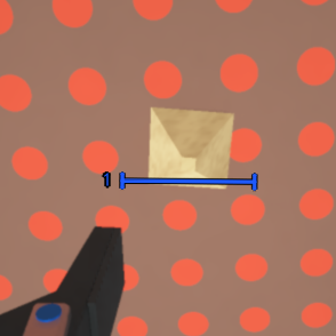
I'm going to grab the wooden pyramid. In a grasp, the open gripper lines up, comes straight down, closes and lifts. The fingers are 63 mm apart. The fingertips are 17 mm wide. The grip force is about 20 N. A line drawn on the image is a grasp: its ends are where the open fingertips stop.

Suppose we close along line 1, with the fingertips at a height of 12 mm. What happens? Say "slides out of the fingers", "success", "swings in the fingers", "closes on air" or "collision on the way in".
slides out of the fingers
